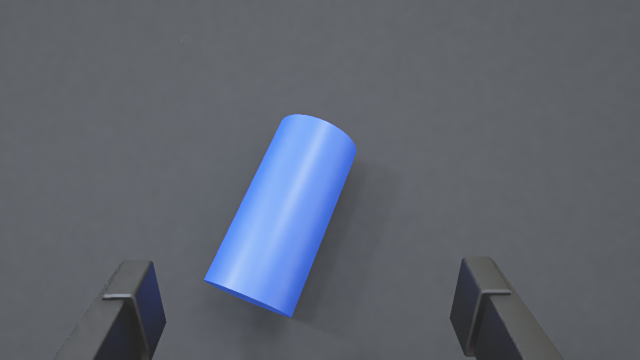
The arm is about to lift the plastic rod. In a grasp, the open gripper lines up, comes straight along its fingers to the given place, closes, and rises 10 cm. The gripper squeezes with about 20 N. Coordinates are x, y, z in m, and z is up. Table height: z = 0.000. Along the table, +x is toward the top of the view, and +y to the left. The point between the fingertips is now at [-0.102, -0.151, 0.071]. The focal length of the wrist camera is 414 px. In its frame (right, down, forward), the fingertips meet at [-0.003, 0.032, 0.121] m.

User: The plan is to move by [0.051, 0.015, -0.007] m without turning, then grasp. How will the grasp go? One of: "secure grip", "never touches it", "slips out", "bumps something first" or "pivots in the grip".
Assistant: never touches it
